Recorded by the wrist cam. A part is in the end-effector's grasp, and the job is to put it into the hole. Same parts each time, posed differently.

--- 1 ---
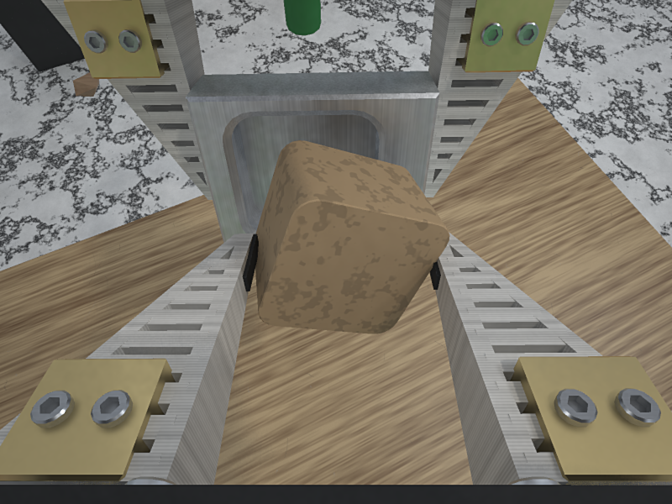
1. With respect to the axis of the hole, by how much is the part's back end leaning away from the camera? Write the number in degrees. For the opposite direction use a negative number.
-2
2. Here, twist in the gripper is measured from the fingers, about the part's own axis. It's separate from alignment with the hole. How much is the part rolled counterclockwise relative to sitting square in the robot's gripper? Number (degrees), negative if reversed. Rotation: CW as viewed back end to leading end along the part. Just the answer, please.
-22
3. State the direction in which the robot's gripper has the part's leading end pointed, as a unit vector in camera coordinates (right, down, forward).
[-0.20, -0.64, 0.75]

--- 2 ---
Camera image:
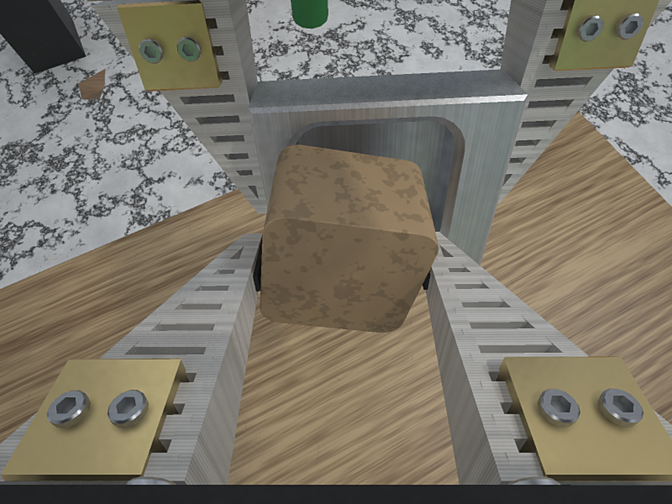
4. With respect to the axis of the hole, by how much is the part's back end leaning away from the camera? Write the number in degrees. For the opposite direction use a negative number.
4
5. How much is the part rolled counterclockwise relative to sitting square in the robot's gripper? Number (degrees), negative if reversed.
-10
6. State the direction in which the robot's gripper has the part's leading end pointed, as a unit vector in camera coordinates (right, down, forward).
[0.01, -0.72, 0.69]

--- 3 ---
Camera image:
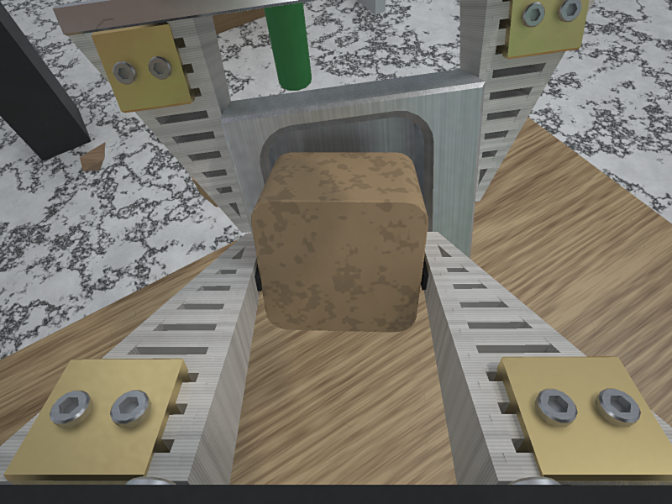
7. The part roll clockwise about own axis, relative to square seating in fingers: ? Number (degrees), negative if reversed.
0
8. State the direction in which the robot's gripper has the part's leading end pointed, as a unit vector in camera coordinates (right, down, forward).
[0.05, -0.57, 0.82]

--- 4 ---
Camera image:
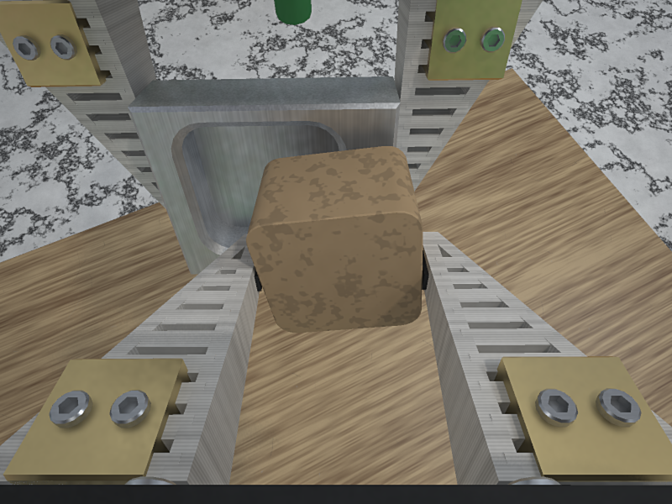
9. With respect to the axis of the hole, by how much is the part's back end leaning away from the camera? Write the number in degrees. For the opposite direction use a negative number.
0
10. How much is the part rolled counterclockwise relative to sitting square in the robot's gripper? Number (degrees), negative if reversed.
6
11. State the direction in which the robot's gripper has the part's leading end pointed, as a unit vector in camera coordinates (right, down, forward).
[0.01, -0.68, 0.73]

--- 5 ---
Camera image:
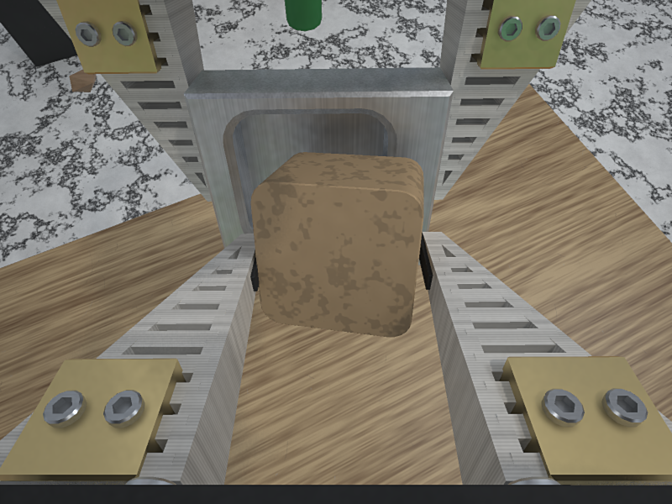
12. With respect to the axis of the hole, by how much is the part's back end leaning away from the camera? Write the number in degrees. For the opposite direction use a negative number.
-14
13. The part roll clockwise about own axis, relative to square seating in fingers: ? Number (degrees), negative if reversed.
1
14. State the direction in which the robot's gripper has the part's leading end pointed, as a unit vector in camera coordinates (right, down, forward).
[0.19, -0.45, 0.87]

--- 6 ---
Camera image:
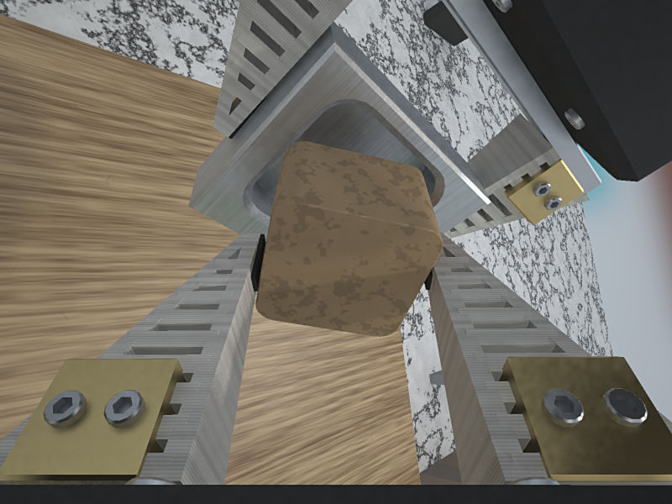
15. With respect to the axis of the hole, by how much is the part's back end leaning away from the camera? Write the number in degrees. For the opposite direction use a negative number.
-6
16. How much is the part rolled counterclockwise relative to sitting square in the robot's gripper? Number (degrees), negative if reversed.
-15
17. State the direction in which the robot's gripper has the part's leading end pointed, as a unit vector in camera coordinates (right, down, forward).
[0.01, -0.66, 0.75]

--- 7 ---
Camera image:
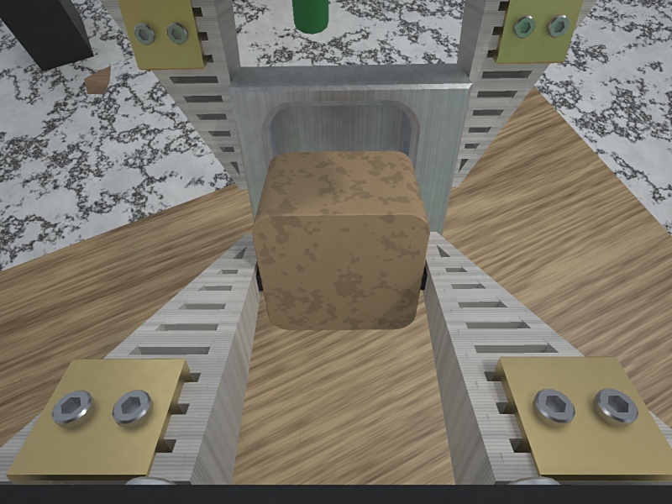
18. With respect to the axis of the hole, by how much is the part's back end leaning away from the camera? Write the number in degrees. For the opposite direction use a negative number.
0
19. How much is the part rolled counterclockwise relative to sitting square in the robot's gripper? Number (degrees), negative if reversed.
0
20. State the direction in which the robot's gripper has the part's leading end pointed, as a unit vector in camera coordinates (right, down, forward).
[0.01, -0.66, 0.75]
